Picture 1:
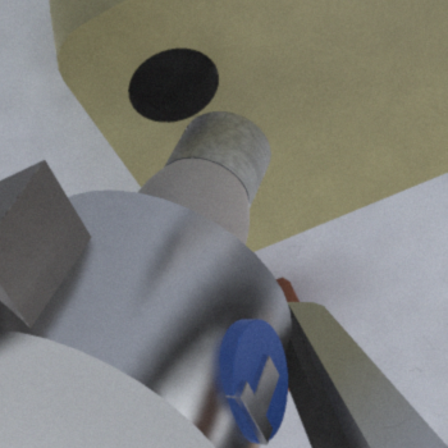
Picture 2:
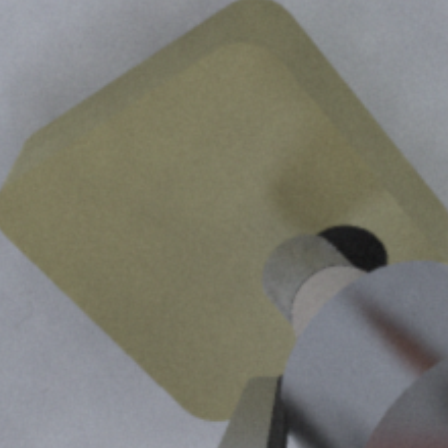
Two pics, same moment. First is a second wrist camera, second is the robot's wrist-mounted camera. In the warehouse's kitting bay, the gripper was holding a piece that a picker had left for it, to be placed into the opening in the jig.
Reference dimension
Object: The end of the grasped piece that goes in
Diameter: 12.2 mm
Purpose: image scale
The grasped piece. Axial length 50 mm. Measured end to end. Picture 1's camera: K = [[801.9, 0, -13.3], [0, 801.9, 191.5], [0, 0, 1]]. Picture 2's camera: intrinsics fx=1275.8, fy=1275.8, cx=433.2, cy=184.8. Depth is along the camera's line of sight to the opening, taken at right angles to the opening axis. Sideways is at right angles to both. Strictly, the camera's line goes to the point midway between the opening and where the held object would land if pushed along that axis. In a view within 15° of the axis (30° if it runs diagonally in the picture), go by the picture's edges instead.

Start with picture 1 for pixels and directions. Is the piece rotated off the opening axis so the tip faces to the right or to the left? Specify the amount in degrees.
29° right

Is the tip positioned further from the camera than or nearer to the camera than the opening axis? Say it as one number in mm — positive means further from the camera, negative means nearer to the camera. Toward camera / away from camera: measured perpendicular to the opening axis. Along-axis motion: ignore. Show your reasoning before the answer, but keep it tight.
Picture 1: tip at x=227, y=145, opening at x=173, y=86
Picture 2: tip at x=298, y=269, opening at x=346, y=259
Let g be the gap along the axis, d the offset away from picture 1's camera, and s the offset to the right in picture 1
s ≈ 4.3 mm
In picture 1 it looks 10.2 mm out along the axis: 0.6 g + 0.8 d - 0.02 s = 10.2
In picture 2 it looks 2.2 mm out along the axis: 0.58 g - 0.7 d + 0.42 s = 2.2
Solving: g = 8.5 mm, d = 6.5 mm
Answer: 6.5
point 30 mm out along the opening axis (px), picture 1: x=221, y=235
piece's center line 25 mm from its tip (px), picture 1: x=164, y=270
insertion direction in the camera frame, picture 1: [-0.02, -0.67, 0.74]
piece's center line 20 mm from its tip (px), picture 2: x=359, y=335
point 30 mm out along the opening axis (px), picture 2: x=335, y=386
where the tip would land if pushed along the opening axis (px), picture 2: x=302, y=237
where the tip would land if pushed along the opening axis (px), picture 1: x=213, y=109
